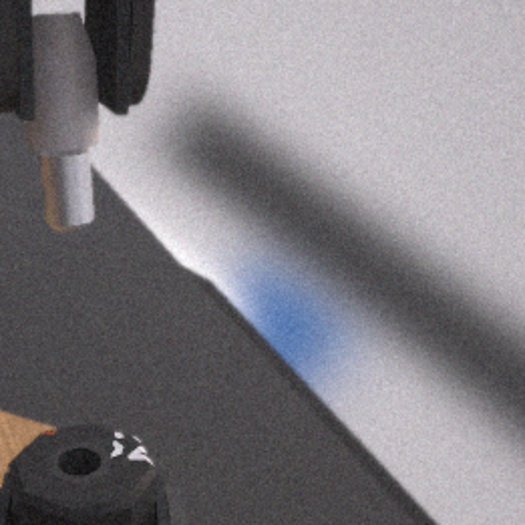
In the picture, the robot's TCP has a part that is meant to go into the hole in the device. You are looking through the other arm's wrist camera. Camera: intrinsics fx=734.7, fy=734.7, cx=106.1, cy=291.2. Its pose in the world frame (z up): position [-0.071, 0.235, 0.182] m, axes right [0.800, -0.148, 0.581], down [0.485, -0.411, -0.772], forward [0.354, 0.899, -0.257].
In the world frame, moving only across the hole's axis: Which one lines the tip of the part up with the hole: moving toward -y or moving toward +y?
-y
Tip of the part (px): (69, 226)

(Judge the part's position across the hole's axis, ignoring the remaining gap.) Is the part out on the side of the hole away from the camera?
Yes
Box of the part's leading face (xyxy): [52, 221, 86, 231]
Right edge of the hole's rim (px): (101, 460)

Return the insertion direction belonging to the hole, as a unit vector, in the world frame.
[0.59, 0.00, -0.80]
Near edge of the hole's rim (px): (79, 476)
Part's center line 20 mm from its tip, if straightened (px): (66, 108)
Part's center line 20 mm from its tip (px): (61, 106)
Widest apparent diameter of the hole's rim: 44 px
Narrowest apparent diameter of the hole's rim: 28 px
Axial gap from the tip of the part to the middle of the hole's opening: 47.8 mm
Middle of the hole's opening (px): (79, 461)

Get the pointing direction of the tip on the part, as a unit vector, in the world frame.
[0.62, -0.07, -0.78]
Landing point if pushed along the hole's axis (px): (76, 454)
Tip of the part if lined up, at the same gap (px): (72, 231)

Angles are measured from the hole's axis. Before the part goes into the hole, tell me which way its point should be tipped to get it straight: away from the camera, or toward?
Away

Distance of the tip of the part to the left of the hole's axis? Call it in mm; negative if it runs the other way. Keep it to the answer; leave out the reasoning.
+0.5
